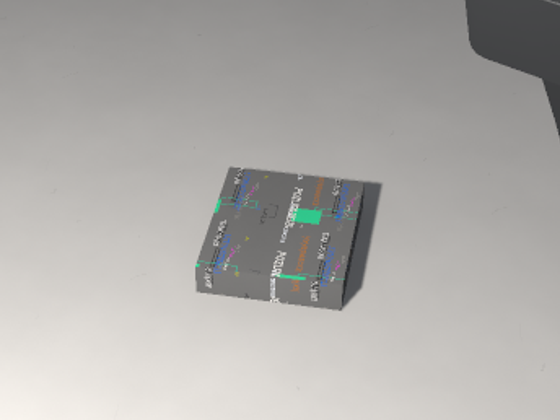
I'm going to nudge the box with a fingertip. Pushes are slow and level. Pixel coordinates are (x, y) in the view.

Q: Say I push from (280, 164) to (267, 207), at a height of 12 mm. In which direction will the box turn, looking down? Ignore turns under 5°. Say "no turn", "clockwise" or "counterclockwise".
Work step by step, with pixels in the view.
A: In the view, it goes mostly down.
The center of mass is at (282, 235).
The push's line passes left of the center of mass.
Pushing down, left of the center of mass, turns it counterclockwise.
Answer: counterclockwise
